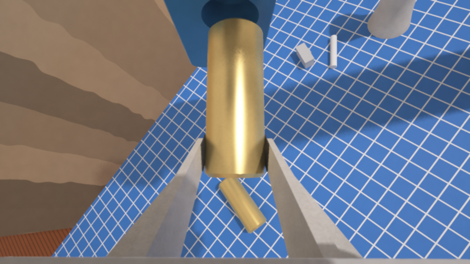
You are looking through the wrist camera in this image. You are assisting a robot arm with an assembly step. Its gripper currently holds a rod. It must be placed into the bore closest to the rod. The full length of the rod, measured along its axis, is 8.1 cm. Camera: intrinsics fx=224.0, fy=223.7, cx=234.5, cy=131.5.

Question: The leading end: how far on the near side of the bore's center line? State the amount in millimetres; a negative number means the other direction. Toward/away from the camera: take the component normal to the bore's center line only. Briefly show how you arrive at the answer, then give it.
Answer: Leading end at (235, 33), bore at (230, 16)
Gap along the axis ≈ 11.1 mm
Pushed straight in, it lands at (235, 15)
Its miss has a component of 1.5 px to the near side
Scale that way ≈ 1.14 px/mm
Offset = 1.5 / 1.14 = 1.3 mm
Answer: 1.3

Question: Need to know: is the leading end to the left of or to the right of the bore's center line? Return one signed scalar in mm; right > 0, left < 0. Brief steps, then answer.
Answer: Leading end at (235, 33), bore at (230, 16)
Gap along the axis ≈ 11.1 mm
Pushed straight in, it lands at (235, 15)
Its miss has a component of 5.5 px right
Scale that way ≈ 1.72 px/mm
Offset = 5.5 / 1.72 = 3.2 mm
Answer: 3.2
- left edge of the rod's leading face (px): (211, 32)
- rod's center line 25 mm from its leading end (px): (235, 74)
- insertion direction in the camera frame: [0.00, -0.99, 0.15]
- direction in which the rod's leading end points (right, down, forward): [0.00, -0.99, 0.15]
